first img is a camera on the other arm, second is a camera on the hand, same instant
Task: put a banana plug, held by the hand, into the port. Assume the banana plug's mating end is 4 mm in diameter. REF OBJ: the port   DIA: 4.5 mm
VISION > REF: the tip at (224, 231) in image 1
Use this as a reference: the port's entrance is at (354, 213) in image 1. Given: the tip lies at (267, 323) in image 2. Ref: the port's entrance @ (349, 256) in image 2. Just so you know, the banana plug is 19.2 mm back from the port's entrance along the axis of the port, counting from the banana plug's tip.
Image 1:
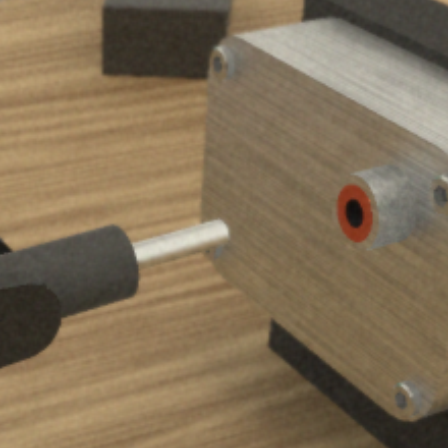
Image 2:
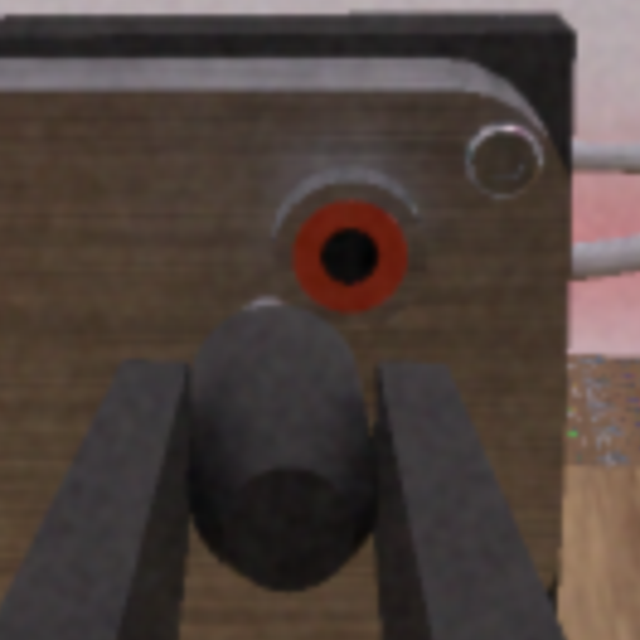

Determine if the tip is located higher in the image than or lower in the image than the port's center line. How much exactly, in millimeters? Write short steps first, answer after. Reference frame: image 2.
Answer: Tip at (267, 323), port at (349, 256)
Gap along the axis ≈ 19.2 mm
Pushed straight in, it lands at (268, 271)
Its miss has a component of 17.1 px down in the image
Scale that way ≈ 12.8 px/mm
Offset = 17.1 / 12.8 = 1.3 mm
=> 1.3 mm lower

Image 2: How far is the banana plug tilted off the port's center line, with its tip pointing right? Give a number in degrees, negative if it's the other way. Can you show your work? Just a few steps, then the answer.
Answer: Tip at (267, 323)
30 mm back along its center line: (278, 436)
If it were straight, that would be at (266, 427)
The difference has a component of 12.9 px right
At about 16.74 px/mm, that's 12.9 / 16.74 = 0.8 mm
Its rear end leans asin(0.8 / 30) = 2° that way, so its tip points left
=> -2

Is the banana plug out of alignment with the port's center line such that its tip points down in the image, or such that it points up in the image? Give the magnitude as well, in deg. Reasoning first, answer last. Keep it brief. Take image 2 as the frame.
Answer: Tip at (267, 323)
30 mm back along its center line: (278, 436)
If it were straight, that would be at (266, 427)
The difference has a component of 9.0 px down in the image
At about 16.12 px/mm, that's 9.0 / 16.12 = 0.6 mm
Its rear end leans asin(0.6 / 30) = 1° that way, so its tip points up in the image
=> 1° up
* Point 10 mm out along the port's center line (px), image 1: (299, 227)
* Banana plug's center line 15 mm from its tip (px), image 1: (138, 256)
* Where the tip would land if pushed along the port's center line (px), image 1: (329, 205)
